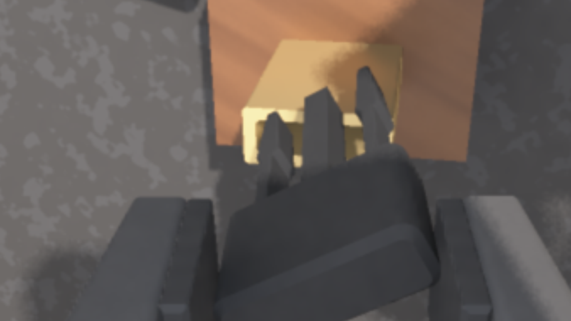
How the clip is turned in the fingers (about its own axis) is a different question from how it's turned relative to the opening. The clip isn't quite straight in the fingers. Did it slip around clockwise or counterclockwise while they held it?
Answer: It slipped around counterclockwise, 28 degrees.
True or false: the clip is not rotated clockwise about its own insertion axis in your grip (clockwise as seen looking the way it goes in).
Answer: True
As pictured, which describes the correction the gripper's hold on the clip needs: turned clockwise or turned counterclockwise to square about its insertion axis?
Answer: It needs to be turned clockwise.
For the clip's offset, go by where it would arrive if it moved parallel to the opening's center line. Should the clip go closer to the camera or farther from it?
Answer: Farther
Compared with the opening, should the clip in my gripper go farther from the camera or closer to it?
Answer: It should go farther from the camera.
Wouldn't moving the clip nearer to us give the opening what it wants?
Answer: No
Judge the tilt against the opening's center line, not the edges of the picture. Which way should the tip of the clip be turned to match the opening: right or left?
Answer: Right
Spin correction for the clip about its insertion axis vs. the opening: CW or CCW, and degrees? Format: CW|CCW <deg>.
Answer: CW 29
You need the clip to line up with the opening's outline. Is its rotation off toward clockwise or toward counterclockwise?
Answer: It's off toward counterclockwise.
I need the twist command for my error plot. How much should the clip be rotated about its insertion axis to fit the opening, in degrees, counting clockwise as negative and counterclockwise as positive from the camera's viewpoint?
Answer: -29°
